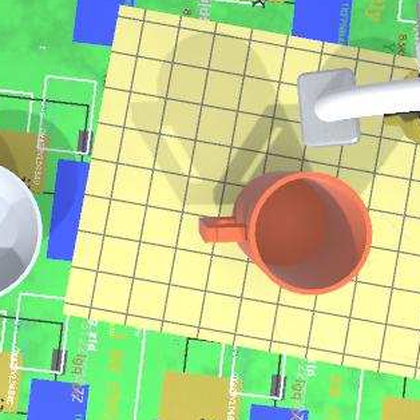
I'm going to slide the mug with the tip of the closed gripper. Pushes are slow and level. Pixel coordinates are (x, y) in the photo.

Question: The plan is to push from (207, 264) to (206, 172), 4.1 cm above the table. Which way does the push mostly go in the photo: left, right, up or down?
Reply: up

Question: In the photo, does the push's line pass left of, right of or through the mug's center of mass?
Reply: Left of it

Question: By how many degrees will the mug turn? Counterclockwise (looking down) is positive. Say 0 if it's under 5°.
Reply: -50
